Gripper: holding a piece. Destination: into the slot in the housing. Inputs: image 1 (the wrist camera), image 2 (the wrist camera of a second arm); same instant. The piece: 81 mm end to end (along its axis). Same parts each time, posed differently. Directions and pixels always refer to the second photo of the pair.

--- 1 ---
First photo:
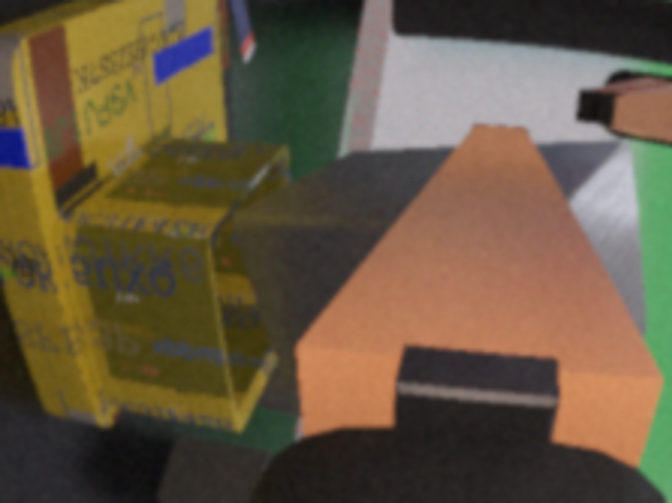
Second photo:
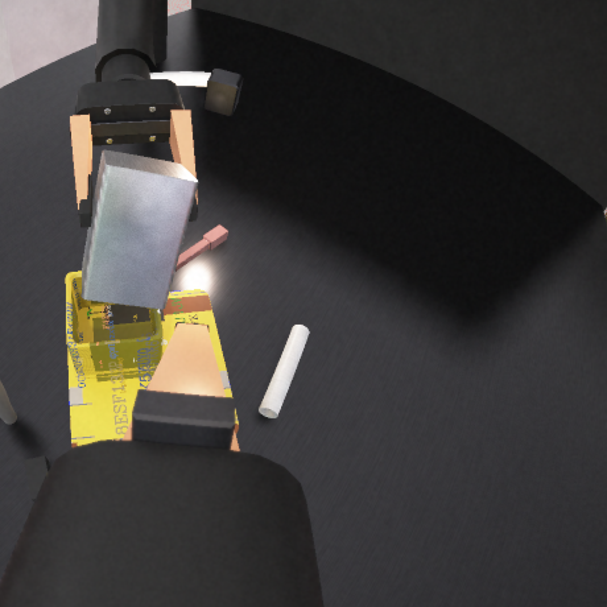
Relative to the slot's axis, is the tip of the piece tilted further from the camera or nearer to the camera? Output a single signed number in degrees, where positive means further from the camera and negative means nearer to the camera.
-25

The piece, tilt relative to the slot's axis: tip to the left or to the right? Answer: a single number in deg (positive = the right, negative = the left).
-15

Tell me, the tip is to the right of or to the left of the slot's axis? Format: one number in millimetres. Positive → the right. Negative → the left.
8

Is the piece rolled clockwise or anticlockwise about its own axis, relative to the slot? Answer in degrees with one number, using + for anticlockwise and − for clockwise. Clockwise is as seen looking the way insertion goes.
-2

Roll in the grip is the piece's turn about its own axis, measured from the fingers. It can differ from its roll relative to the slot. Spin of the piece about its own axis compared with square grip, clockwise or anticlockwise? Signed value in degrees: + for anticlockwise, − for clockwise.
3

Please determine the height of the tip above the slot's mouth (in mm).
19 mm

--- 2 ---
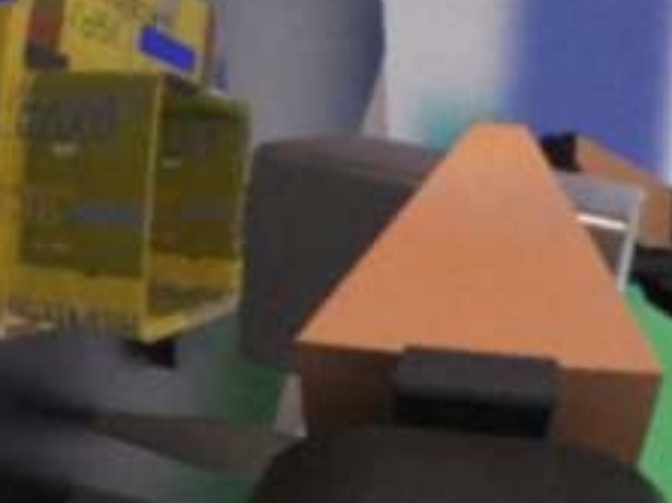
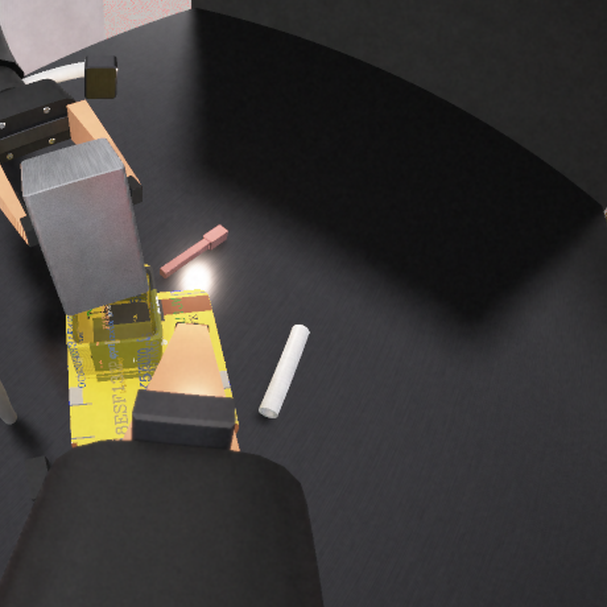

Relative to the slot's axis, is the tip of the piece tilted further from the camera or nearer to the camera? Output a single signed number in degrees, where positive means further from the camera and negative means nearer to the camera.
-14

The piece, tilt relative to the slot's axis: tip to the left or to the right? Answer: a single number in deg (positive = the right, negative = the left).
6

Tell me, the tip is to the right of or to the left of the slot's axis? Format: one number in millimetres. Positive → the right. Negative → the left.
-5

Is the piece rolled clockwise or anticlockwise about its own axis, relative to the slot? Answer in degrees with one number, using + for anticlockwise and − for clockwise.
10

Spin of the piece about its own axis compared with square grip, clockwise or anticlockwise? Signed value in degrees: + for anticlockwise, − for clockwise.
-13

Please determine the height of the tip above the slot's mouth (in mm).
28 mm

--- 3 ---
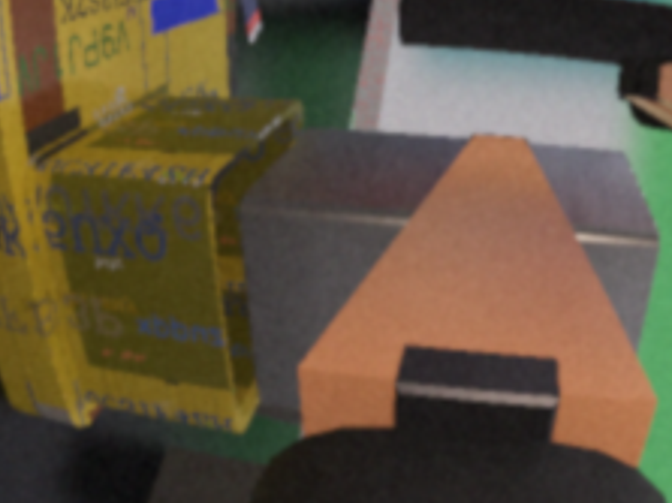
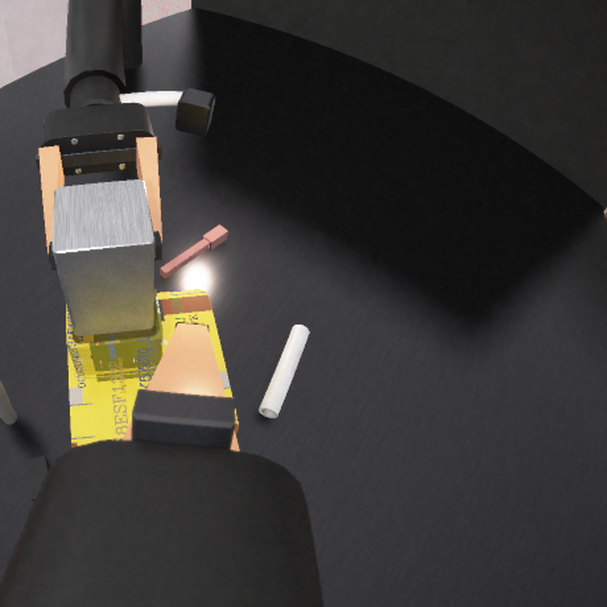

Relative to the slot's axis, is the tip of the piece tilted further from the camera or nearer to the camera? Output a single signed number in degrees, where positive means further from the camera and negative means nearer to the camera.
0

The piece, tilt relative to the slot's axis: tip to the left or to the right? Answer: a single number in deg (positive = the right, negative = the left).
0

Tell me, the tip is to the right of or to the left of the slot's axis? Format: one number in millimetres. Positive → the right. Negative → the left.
0

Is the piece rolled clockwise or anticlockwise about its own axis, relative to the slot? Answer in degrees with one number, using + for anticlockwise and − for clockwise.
0

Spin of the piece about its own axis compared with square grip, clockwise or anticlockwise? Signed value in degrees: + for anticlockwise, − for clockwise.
0

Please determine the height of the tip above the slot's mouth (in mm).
4 mm

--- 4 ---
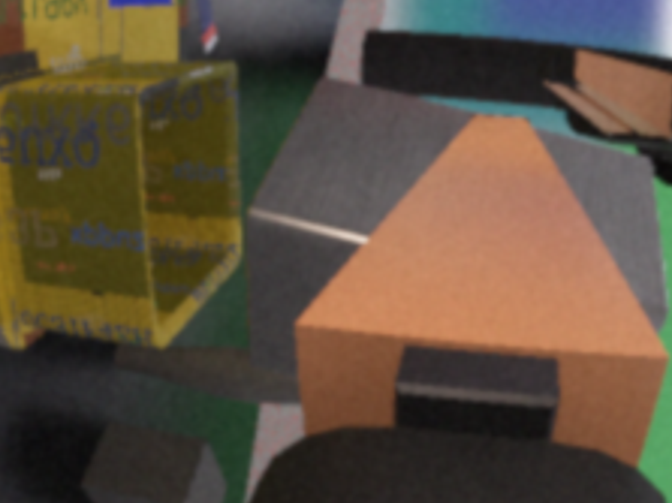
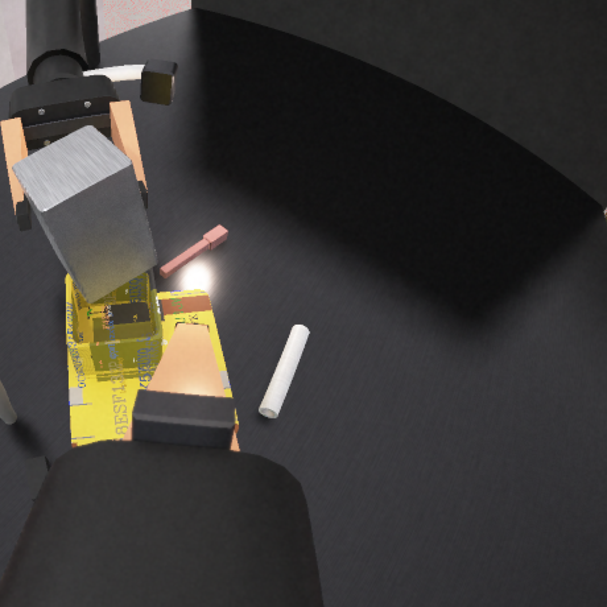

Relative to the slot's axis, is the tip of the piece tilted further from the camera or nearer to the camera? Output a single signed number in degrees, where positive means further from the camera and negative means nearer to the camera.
0

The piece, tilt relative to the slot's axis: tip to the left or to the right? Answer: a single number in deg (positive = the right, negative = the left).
10

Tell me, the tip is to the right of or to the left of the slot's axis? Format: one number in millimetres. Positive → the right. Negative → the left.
0

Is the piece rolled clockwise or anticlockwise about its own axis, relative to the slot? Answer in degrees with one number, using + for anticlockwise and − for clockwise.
24

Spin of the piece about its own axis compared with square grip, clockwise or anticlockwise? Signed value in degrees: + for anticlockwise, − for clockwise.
18

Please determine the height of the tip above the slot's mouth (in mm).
29 mm

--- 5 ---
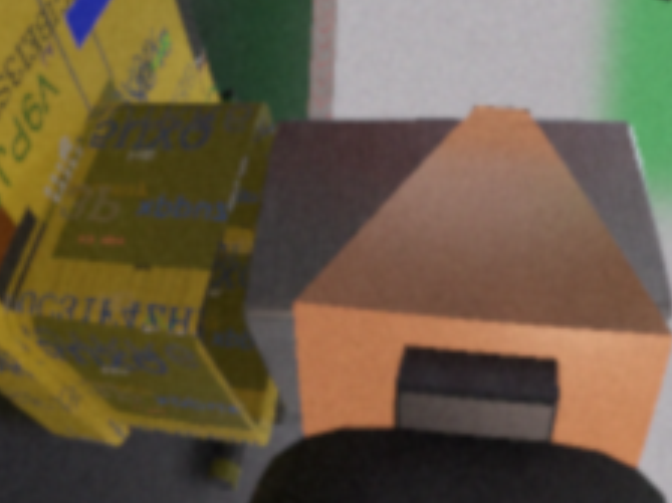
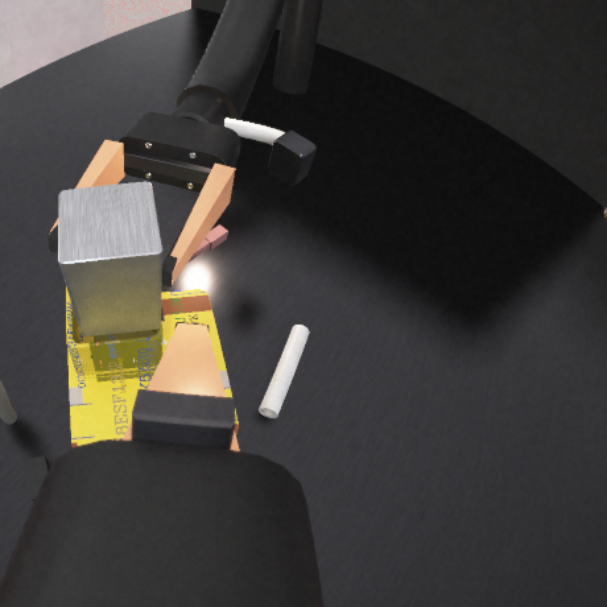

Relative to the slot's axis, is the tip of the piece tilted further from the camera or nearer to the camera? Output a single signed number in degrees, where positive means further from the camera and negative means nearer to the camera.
4

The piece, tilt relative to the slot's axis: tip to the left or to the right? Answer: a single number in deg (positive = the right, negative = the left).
1

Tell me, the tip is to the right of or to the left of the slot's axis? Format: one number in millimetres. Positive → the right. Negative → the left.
5

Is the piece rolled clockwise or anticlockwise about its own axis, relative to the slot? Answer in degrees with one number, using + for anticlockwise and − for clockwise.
0

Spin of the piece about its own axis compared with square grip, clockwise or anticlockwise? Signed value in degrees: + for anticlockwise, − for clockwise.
29

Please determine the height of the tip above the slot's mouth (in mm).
5 mm

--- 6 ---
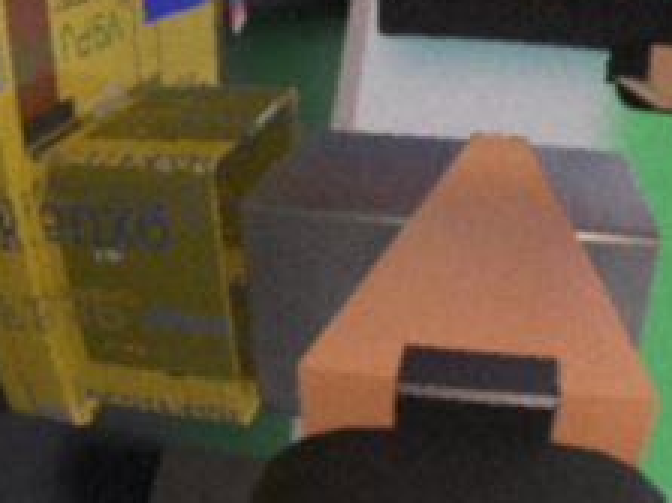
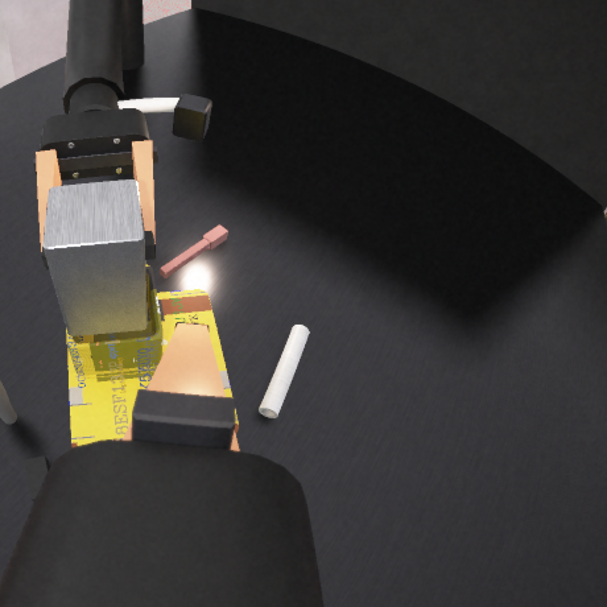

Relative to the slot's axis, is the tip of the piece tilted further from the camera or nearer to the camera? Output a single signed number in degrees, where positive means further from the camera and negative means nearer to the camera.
-2

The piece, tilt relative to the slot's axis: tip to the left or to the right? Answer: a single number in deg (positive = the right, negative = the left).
0

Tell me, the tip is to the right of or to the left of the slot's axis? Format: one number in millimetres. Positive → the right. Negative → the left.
-4

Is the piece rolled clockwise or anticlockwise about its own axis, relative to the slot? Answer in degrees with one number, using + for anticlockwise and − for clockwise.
-1

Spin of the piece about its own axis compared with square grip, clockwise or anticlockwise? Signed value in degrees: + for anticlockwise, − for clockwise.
-1

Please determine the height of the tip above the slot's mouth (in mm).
3 mm
